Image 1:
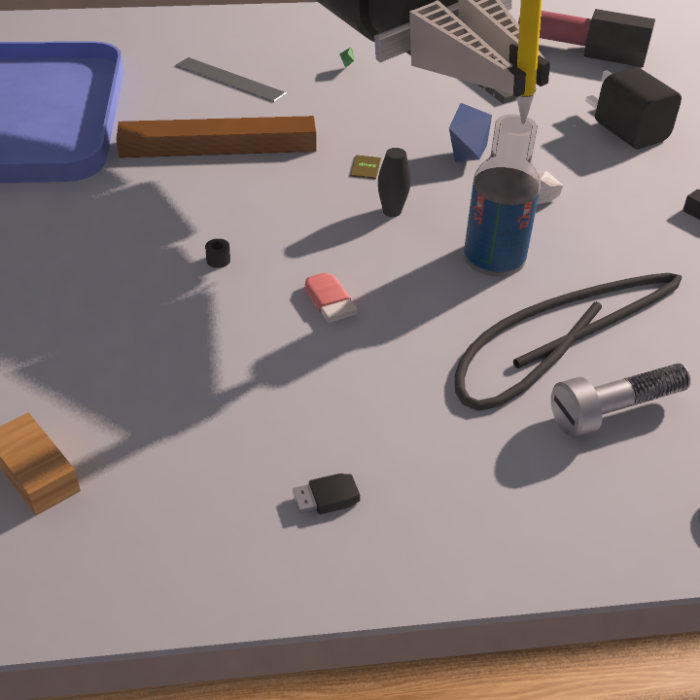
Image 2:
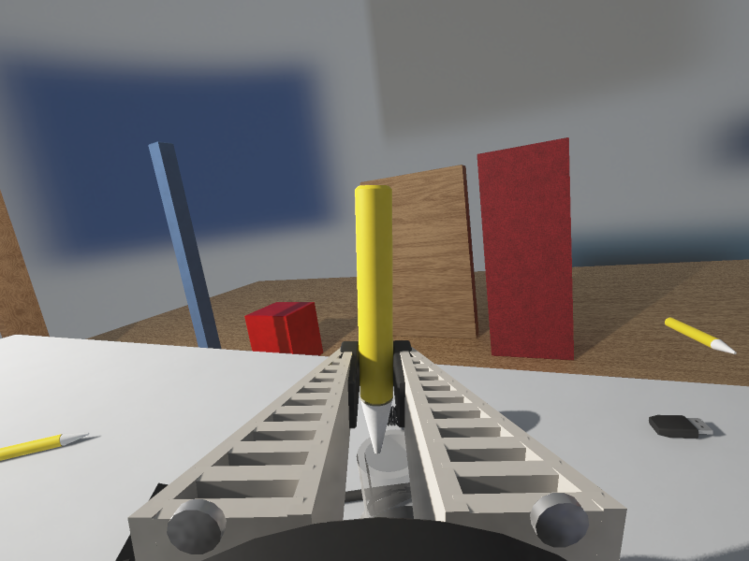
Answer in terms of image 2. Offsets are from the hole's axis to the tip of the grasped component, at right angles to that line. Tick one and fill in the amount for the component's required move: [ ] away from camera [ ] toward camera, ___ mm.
Toward camera, 0.8 mm
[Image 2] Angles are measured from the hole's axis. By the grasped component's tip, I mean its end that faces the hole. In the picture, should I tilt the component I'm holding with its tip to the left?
No
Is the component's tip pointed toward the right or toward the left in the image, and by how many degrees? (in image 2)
Toward the left, 7°
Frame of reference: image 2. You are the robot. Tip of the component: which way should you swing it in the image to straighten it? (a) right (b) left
a
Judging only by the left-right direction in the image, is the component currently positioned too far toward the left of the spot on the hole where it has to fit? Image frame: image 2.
Yes
